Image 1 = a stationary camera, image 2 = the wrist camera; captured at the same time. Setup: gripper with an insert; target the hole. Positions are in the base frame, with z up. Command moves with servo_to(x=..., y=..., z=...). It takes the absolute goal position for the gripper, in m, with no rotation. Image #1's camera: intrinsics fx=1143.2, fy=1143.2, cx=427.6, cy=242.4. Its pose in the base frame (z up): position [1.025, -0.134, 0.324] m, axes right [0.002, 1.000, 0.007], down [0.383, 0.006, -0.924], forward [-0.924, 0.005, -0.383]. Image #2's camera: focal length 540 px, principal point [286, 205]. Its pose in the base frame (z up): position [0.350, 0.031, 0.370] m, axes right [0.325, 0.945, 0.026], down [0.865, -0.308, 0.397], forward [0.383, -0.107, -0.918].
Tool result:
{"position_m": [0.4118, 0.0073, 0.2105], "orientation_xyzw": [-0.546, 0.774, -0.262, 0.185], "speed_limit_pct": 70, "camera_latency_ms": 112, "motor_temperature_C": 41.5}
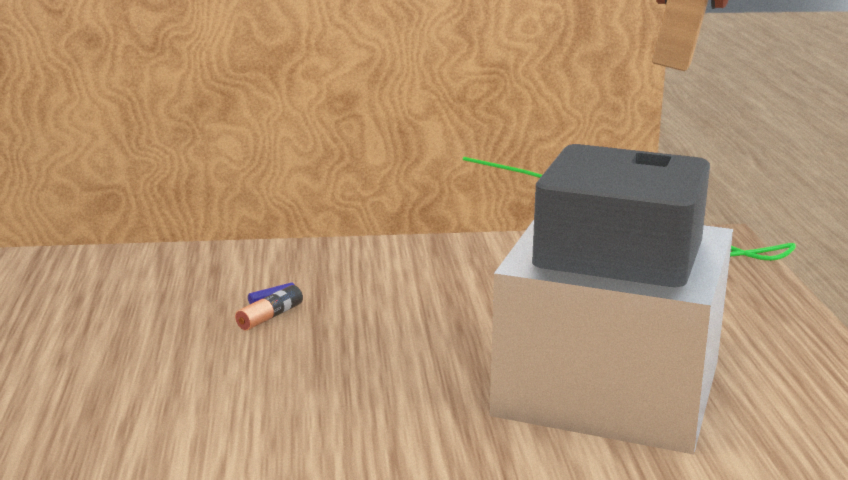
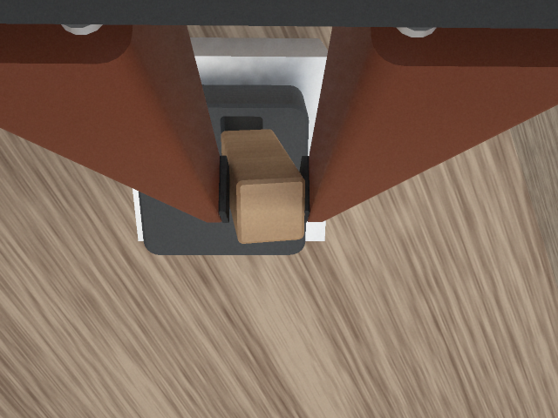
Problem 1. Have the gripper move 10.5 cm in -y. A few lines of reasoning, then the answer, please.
Now at [0.4118, 0.0073, 0.2105]
Move by [0.0000, -0.1050, 0.0000]
x: 0.4118 + 0.0000 = 0.4118
y: 0.0073 - 0.1050 = -0.0977
z: 0.2105 + 0.0000 = 0.2105
Answer: servo_to(x=0.4118, y=-0.0977, z=0.2105)
